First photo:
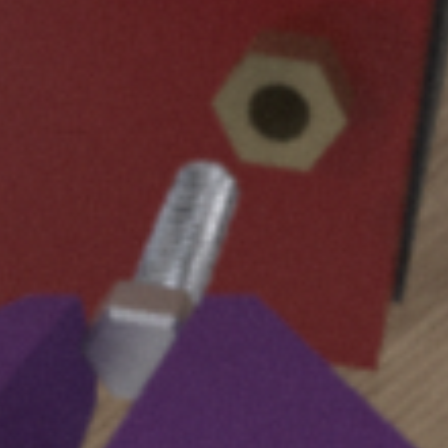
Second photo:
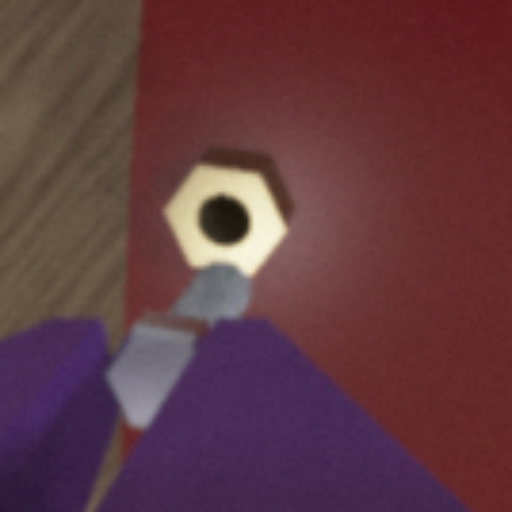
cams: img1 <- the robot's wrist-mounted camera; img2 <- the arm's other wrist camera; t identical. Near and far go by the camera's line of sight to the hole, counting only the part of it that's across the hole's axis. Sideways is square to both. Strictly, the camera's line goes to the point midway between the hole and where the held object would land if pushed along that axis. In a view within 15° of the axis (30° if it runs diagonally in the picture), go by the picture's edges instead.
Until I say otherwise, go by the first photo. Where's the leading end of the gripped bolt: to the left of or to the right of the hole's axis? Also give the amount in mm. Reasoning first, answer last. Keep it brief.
Tip at (207, 187), hole at (278, 113)
Gap along the axis ≈ 16.2 mm
Pushed straight in, it lands at (242, 111)
Its miss has a component of 33.5 px left
Scale that way ≈ 9.92 px/mm
Offset = 33.5 / 9.92 = 3.4 mm
Answer: Left, 3.4 mm

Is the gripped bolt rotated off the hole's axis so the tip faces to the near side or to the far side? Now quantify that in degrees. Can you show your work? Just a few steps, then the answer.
Tip at (207, 187)
20 mm back along its center line: (153, 327)
If it were straight, that would be at (152, 306)
The difference has a component of 20.6 px to the far side
At about 10.1 px/mm, that's 20.6 / 10.1 = 2.0 mm
Its back end leans asin(2.0 / 20) = 6° that way, so its tip points to the near side
Answer: Near side, 6°
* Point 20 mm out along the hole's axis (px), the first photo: (238, 209)
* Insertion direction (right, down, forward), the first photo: [0.00, -0.53, 0.85]
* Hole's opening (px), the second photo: (224, 220)
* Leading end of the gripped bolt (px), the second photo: (223, 286)
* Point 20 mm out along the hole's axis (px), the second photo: (178, 301)
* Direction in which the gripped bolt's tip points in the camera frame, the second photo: [-0.02, -0.35, 0.94]
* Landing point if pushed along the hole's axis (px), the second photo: (256, 222)

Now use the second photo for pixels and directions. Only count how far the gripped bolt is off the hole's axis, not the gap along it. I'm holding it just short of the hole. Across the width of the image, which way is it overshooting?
To the right.
